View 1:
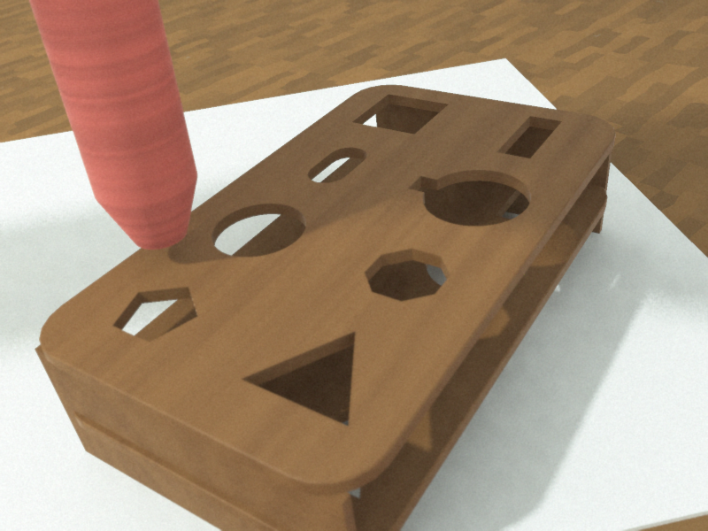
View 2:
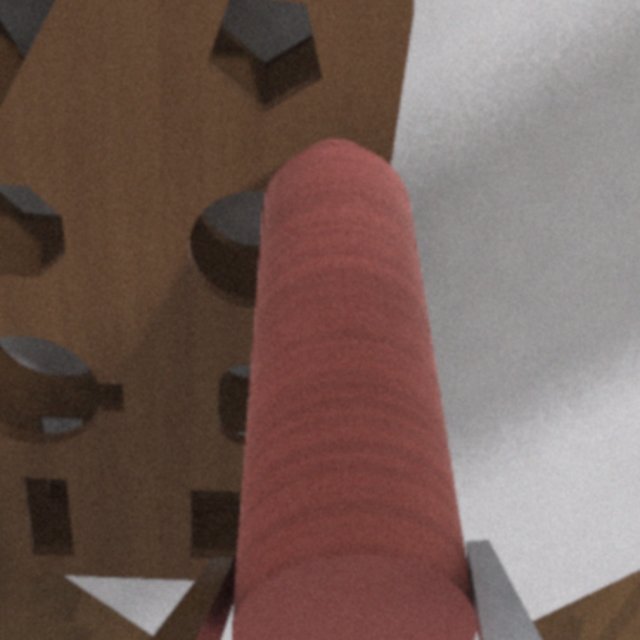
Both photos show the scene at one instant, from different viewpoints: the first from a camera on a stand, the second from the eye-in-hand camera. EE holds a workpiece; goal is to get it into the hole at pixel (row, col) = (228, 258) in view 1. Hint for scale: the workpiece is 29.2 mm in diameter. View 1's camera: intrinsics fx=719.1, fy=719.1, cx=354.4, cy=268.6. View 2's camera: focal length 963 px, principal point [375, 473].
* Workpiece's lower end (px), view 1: [160, 234]
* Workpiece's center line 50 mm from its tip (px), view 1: [115, 73]
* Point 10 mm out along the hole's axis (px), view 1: [253, 202]
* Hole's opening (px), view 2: [254, 252]
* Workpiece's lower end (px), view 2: [335, 174]
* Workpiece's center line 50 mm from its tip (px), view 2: [341, 307]
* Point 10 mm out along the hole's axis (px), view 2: [253, 274]
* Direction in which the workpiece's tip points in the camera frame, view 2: [-0.05, -0.68, 0.73]
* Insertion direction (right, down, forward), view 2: [-0.07, -0.67, 0.74]
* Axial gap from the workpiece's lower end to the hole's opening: 8.9 mm
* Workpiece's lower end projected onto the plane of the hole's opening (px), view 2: [334, 156]
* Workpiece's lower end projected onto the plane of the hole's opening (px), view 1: [168, 258]

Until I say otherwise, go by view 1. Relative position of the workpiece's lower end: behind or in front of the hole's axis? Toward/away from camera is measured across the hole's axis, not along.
In front

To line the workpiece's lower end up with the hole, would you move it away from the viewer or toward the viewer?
Away

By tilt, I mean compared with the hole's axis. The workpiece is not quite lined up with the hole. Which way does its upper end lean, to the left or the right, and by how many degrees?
To the right, 1.6°

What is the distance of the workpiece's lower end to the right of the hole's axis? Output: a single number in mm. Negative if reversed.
-29.2
